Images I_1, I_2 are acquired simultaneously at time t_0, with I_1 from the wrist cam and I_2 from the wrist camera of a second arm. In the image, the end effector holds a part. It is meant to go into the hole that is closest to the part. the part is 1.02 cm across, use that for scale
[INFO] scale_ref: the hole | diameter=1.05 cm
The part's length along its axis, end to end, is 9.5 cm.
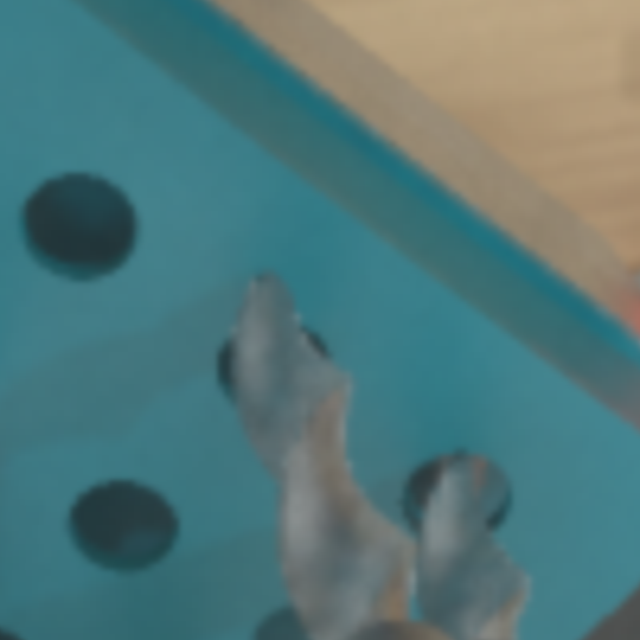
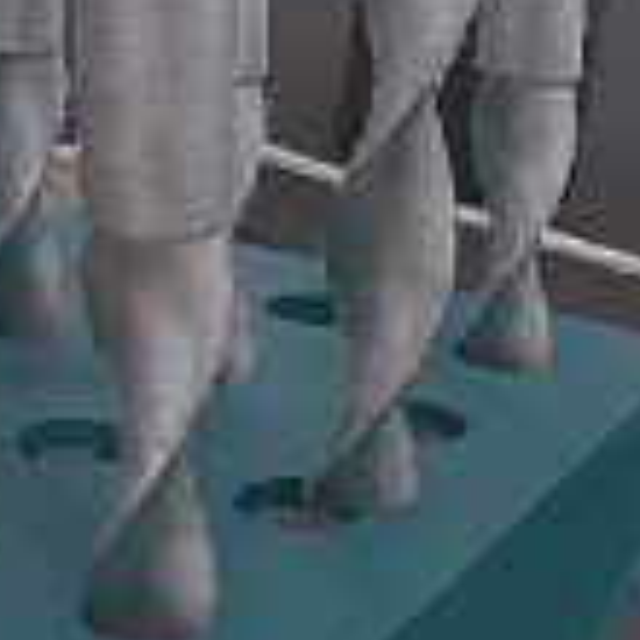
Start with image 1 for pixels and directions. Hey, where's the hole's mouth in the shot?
(274, 370)
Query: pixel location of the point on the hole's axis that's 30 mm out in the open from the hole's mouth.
(281, 557)
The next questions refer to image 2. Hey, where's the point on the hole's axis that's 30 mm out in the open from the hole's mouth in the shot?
(314, 146)
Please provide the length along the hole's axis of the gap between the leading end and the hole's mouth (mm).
0.5
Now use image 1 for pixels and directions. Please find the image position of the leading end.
(271, 321)
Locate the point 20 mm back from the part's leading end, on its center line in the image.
(308, 433)
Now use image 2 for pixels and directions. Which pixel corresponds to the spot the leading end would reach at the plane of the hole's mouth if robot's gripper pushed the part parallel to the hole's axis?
(359, 501)
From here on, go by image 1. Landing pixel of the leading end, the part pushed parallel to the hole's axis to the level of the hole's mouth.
(271, 318)
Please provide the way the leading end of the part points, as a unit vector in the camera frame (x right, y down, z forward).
[-0.24, -0.30, 0.92]
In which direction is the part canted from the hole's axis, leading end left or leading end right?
Left
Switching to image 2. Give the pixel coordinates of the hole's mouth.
(297, 503)
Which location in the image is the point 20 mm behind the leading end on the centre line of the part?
(385, 277)
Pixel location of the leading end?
(359, 496)
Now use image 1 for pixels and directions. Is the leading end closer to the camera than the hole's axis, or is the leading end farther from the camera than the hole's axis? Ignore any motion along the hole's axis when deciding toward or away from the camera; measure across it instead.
Closer
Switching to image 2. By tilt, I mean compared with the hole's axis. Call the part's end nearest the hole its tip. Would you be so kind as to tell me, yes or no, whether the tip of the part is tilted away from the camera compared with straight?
Yes
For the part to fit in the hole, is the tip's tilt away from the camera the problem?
Yes
